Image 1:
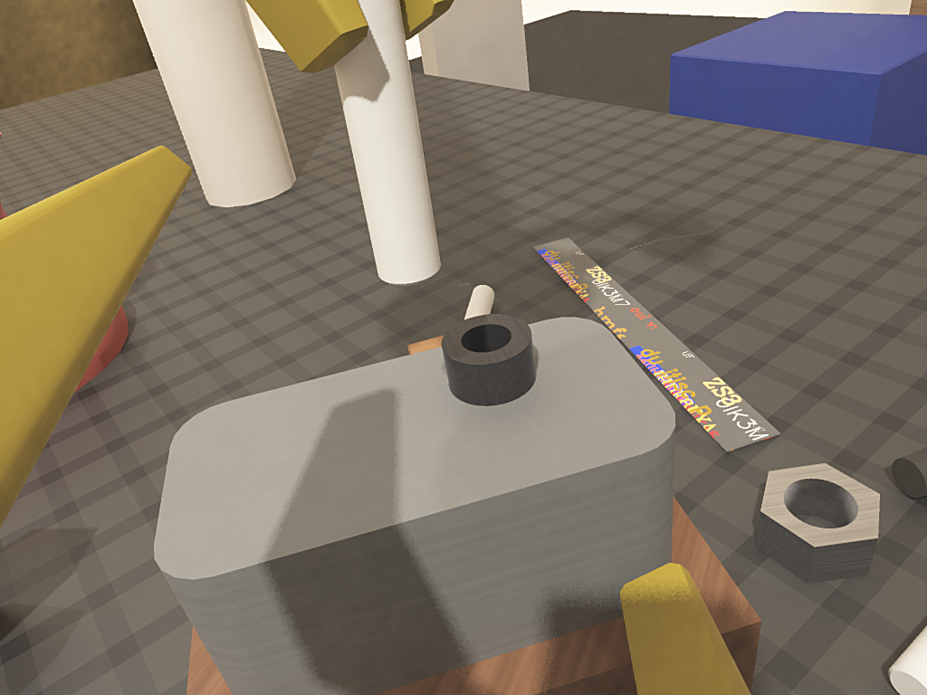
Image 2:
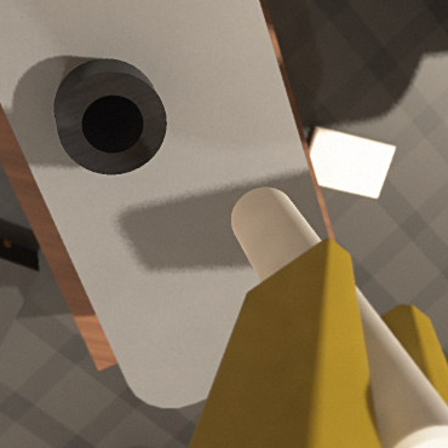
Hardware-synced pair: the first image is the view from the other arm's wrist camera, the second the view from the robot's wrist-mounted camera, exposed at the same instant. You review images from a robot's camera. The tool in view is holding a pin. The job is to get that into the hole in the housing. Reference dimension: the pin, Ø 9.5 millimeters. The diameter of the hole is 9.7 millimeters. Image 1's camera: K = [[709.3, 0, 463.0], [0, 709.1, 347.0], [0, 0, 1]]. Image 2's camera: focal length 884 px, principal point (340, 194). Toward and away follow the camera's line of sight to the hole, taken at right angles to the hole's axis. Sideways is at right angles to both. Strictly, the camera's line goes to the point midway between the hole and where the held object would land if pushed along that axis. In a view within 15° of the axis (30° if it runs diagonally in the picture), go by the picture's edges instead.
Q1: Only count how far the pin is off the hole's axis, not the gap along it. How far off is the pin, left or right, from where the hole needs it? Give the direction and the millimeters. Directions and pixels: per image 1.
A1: 10.7 mm left
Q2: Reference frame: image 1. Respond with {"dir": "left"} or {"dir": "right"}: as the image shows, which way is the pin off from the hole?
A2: {"dir": "left"}
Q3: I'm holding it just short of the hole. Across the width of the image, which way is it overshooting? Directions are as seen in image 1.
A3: To the left.
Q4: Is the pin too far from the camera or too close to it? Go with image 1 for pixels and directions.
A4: Too close to the camera, by 16.9 mm.
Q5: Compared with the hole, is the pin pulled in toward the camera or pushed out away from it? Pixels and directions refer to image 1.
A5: Pulled in
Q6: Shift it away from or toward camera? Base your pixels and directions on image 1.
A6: Away
